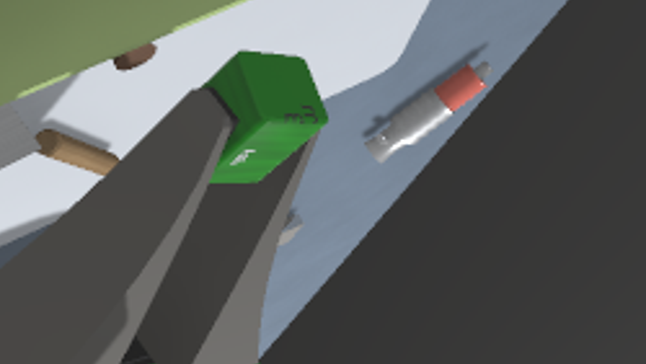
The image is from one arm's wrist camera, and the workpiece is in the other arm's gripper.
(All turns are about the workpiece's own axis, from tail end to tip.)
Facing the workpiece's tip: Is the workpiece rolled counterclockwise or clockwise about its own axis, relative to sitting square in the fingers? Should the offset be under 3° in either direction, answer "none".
clockwise

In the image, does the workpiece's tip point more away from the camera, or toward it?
toward

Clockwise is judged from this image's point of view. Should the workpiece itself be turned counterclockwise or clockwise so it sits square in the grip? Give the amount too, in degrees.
counterclockwise, 8°

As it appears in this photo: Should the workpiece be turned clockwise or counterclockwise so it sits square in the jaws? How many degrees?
counterclockwise, 8°
